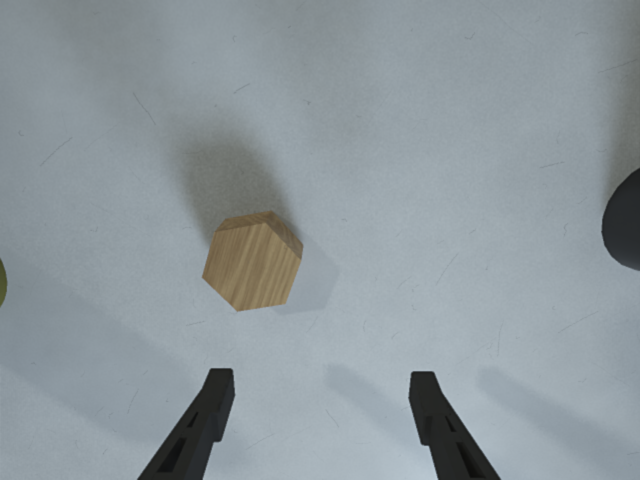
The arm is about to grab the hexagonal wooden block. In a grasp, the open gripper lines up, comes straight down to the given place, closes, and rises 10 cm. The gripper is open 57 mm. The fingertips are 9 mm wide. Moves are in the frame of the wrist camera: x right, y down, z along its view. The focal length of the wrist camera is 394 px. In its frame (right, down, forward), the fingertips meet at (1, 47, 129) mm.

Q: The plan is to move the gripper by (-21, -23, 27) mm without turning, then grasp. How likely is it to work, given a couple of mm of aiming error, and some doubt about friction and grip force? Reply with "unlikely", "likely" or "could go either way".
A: could go either way
